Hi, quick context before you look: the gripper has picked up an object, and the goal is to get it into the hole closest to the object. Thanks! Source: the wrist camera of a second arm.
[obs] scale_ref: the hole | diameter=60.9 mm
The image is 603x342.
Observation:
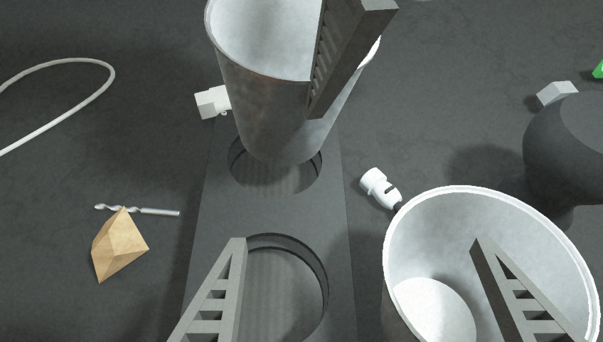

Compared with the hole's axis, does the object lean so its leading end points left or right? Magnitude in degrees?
1° left
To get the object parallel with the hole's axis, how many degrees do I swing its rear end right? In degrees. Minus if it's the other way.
-1
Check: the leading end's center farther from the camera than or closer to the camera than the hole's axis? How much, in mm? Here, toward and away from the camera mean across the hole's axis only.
15.0 mm farther
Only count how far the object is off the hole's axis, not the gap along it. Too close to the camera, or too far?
Too far.
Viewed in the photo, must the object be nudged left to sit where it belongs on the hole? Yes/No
Yes
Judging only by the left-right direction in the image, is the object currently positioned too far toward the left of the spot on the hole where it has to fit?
No
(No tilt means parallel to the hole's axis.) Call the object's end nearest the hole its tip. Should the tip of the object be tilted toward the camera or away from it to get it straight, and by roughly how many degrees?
Toward the camera, 4°
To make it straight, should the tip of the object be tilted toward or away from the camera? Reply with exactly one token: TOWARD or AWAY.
TOWARD
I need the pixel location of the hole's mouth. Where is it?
[275, 157]
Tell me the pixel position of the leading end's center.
[282, 131]
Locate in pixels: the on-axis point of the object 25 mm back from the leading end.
[284, 104]
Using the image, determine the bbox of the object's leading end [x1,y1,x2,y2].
[239, 99, 323, 166]
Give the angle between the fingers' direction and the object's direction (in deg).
0
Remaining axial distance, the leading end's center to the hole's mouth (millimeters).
9.1 mm
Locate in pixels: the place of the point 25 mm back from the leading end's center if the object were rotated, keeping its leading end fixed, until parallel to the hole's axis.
[284, 102]
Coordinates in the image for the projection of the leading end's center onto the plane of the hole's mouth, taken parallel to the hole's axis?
[281, 140]
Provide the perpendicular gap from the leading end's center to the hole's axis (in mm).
15.3
